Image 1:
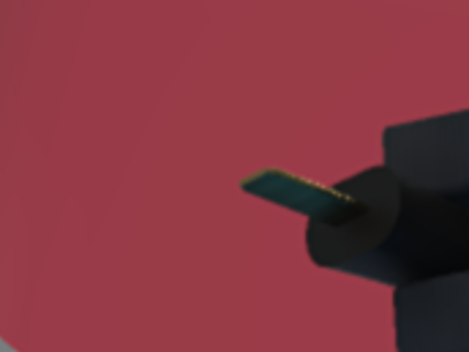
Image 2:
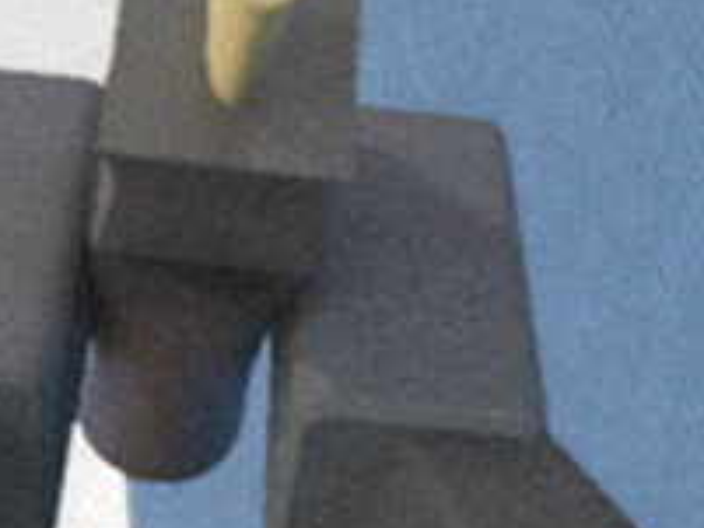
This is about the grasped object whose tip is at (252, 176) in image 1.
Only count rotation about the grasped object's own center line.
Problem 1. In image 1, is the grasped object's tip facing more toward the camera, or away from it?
toward
